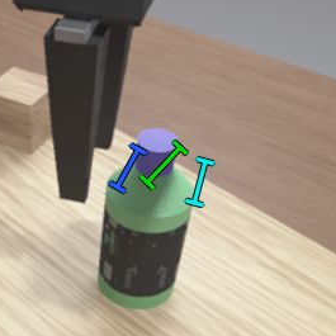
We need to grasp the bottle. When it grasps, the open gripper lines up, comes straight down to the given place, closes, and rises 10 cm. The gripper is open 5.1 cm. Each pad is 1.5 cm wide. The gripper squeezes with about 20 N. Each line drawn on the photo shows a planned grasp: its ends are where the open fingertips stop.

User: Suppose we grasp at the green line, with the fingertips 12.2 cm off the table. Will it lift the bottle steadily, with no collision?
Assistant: Yes.
